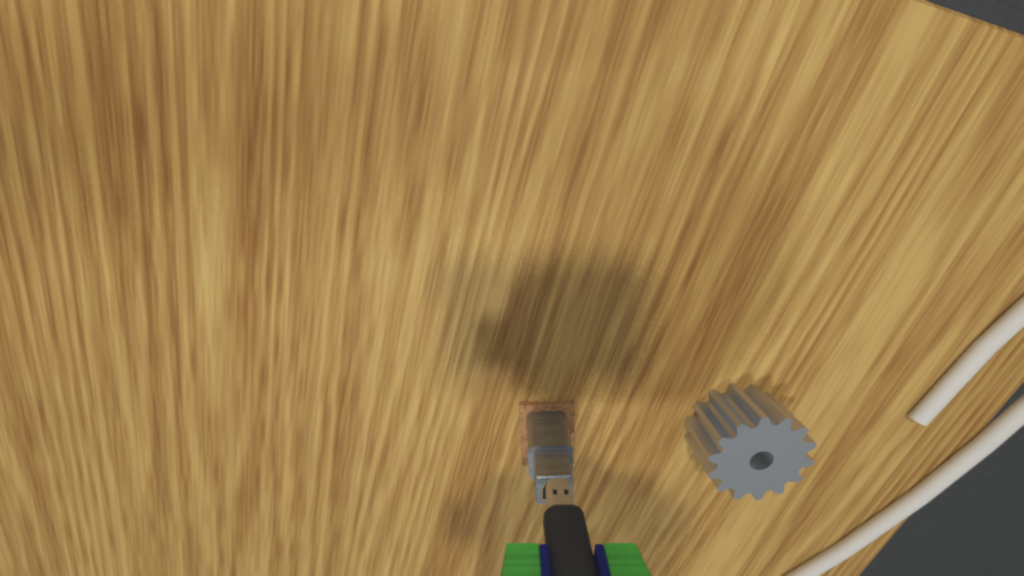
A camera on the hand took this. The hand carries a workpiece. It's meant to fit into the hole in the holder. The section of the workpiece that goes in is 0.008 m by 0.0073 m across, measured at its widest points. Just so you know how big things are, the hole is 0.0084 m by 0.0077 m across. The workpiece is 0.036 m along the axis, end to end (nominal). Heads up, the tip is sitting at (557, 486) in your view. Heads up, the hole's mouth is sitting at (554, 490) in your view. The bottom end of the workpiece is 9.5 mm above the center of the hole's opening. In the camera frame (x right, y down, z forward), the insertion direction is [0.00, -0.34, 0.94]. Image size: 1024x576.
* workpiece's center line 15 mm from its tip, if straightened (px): (563, 529)
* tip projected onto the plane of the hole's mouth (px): (554, 464)

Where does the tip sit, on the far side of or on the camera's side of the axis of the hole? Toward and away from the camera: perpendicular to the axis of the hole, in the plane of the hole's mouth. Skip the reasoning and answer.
camera's side

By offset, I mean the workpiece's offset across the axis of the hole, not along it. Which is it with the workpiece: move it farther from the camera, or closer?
Move it farther from the camera, 12.4 mm.

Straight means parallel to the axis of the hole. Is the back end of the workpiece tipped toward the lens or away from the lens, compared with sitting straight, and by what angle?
Toward the lens, 1.6°

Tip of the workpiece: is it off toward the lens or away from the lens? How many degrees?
Away from the lens, 1.6°
